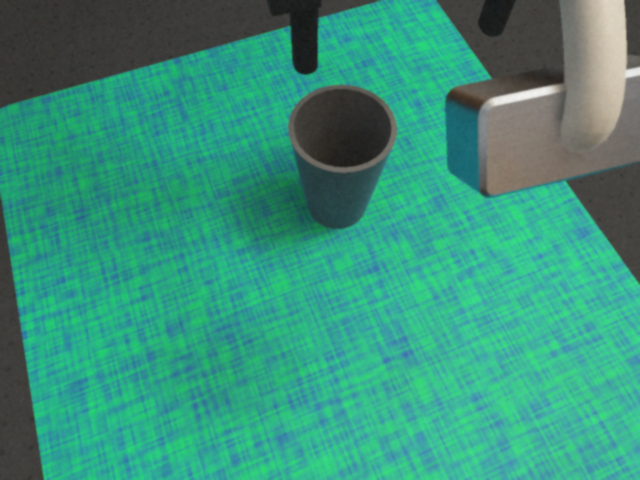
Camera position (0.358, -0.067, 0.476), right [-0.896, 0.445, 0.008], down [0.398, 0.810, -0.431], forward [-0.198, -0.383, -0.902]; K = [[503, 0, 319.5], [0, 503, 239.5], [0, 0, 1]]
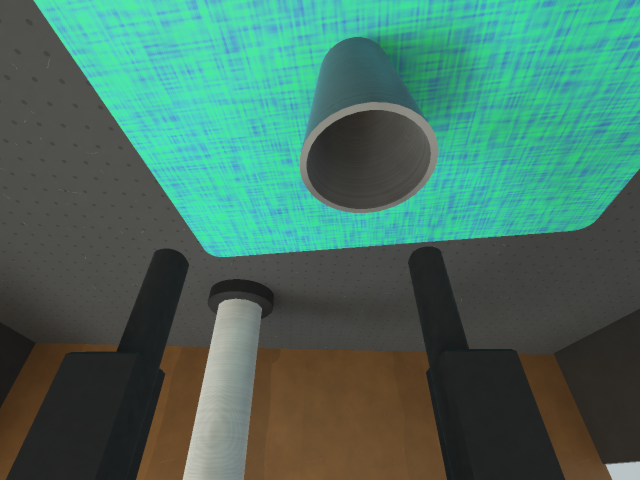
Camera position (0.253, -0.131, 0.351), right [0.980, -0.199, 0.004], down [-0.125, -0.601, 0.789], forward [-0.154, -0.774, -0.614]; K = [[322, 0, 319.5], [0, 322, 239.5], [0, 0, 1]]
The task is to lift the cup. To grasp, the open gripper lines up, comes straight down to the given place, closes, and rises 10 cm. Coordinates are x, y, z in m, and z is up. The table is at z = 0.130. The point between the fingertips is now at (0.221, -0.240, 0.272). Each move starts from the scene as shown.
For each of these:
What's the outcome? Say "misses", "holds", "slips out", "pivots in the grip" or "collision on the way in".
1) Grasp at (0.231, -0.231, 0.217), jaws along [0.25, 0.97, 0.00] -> slips out
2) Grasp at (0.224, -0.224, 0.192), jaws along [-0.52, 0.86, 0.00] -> collision on the way in
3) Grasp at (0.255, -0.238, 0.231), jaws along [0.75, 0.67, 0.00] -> misses
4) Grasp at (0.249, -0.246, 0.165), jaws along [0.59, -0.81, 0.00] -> holds
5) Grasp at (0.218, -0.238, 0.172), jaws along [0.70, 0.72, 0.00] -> collision on the way in
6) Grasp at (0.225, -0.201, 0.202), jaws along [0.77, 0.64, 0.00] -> misses
